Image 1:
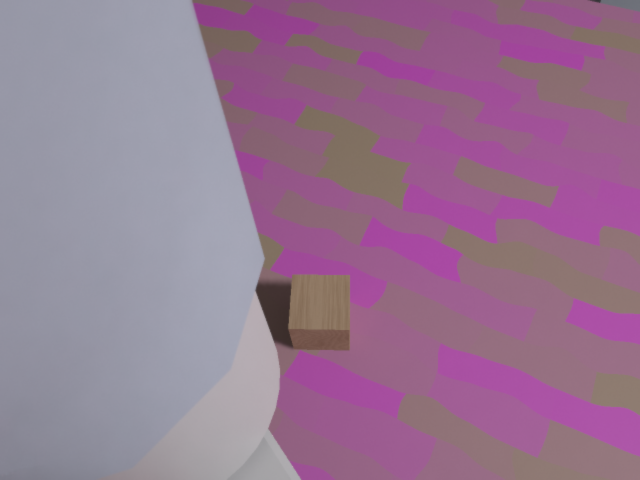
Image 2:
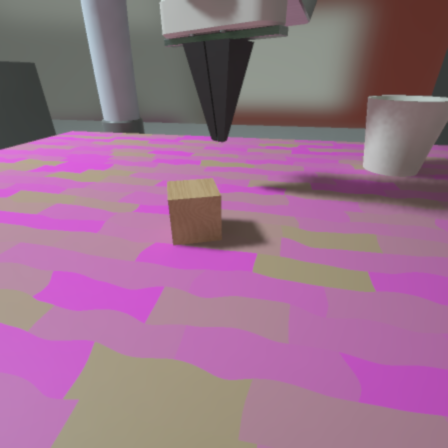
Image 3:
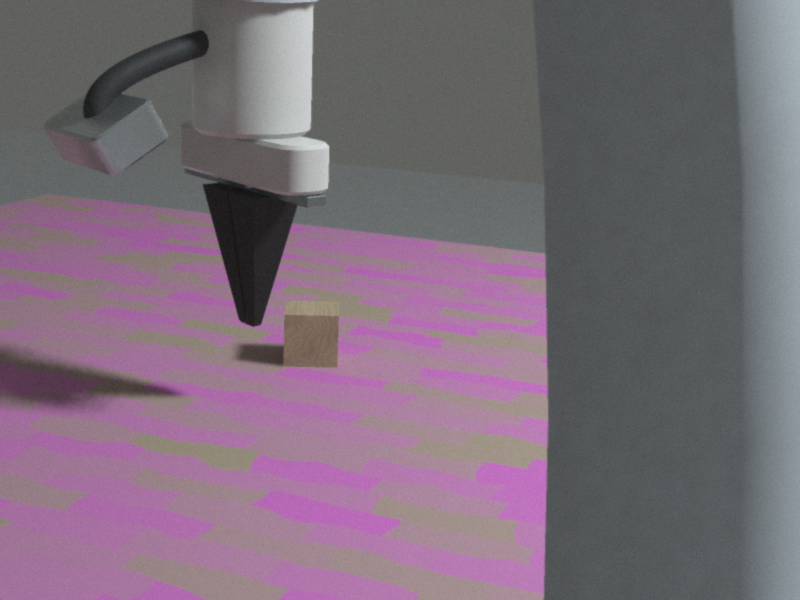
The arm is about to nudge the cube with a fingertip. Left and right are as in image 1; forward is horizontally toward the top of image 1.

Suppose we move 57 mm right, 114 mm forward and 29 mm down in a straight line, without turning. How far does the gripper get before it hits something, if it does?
About 68 mm
